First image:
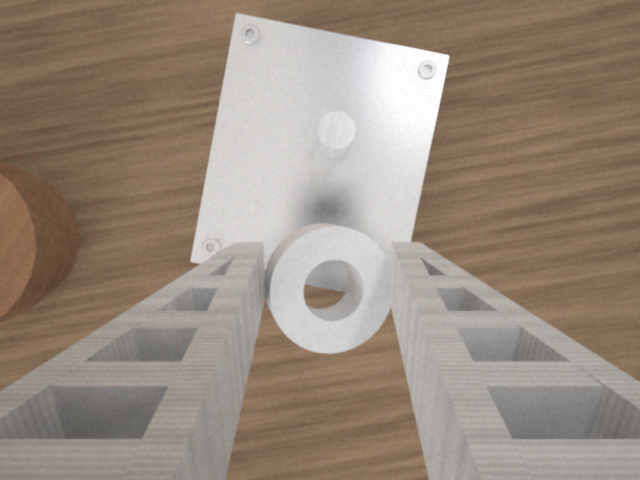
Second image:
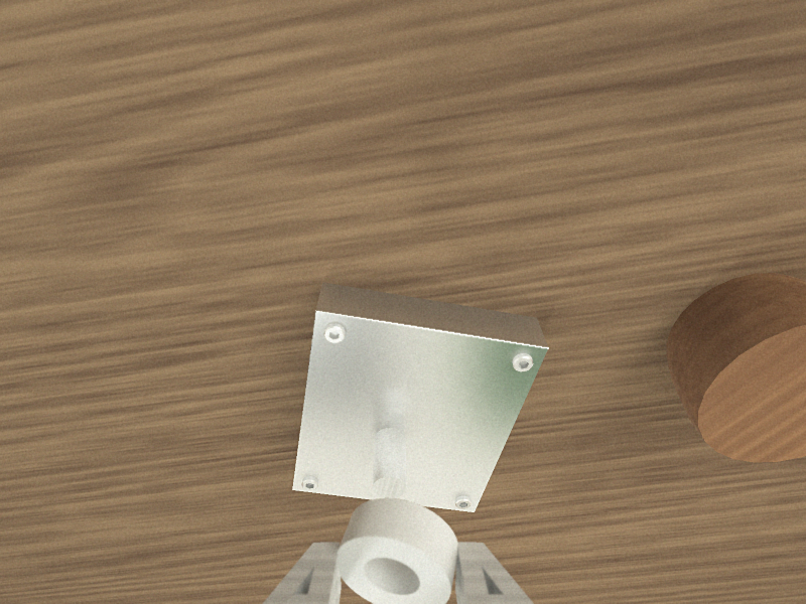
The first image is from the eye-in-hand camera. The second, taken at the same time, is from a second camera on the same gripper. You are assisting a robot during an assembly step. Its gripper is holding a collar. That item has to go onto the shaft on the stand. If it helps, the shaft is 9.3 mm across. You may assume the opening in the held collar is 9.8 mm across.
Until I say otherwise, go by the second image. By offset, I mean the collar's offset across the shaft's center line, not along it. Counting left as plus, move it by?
3.1 mm

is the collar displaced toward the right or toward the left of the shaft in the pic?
toward the right

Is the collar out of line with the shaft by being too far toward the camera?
Yes

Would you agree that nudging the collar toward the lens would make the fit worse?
Yes

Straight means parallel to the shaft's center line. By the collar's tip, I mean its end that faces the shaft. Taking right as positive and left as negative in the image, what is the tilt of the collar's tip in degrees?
14.7°

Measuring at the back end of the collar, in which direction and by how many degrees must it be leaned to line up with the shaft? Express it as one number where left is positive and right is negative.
-14.7°

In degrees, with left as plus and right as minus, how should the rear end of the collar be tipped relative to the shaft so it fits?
-14.7°

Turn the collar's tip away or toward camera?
toward
